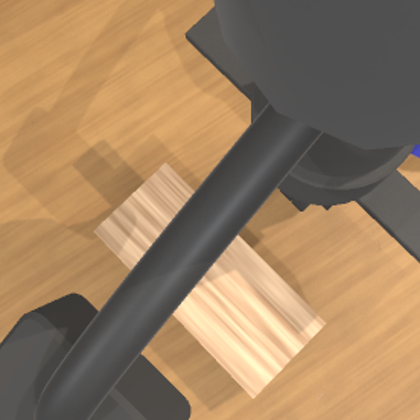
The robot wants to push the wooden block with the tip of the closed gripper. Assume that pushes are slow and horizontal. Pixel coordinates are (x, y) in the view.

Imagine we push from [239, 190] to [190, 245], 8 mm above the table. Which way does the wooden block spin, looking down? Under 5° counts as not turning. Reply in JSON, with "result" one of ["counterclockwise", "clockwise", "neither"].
{"result": "counterclockwise"}
